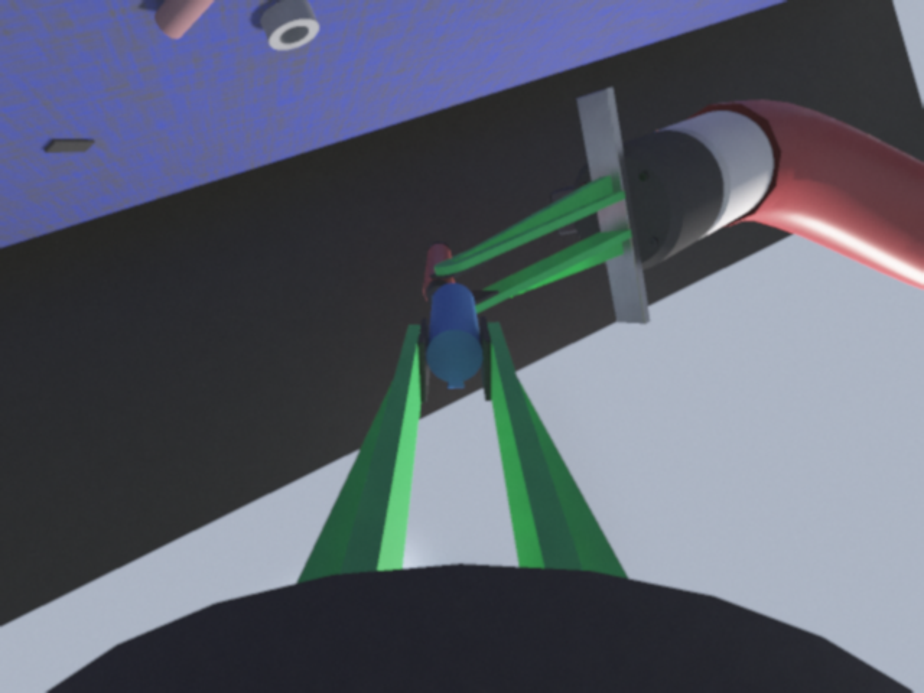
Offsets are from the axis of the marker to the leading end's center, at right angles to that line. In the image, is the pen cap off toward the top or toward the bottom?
Top
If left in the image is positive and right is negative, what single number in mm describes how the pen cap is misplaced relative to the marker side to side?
-5 mm
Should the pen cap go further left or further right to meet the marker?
left
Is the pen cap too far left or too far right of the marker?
right
